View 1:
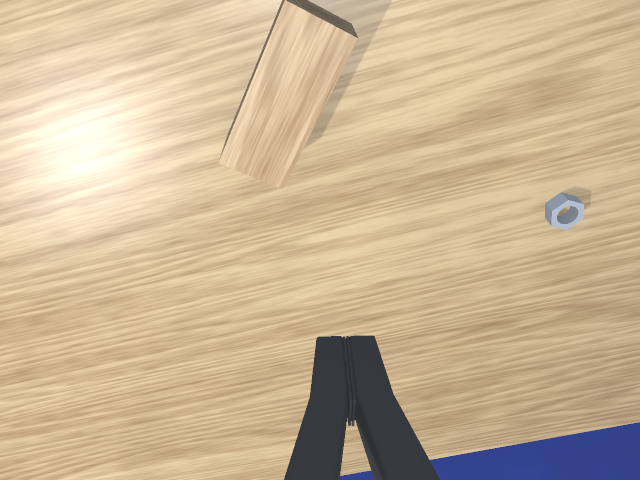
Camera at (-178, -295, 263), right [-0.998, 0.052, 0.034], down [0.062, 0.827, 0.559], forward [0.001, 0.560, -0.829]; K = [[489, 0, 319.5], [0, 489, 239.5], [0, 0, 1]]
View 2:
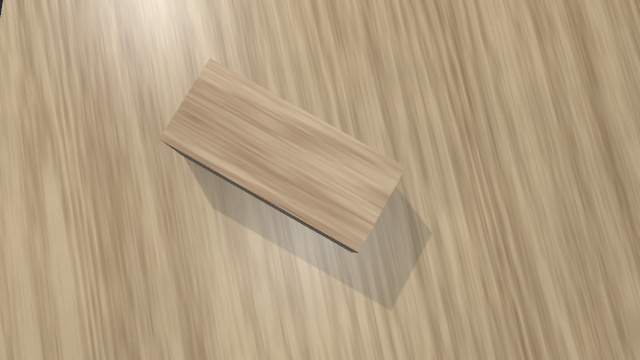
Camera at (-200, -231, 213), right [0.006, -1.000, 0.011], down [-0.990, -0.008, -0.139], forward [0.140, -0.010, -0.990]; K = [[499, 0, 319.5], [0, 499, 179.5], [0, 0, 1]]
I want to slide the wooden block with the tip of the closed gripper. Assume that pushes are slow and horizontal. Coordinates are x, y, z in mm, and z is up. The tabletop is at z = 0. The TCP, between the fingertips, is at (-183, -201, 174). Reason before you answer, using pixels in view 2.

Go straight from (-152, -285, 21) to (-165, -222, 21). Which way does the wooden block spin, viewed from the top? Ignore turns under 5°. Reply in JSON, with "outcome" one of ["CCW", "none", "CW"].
Center of mass: (285, 161)
Path: (450, 128) to (291, 158)
The line of the push goes through the center of mass.
The fingertip meets that side 50° from head-on, so it slides along it, and the force ends up left of the center of mass.
That turns it clockwise.
Answer: {"outcome": "CW"}
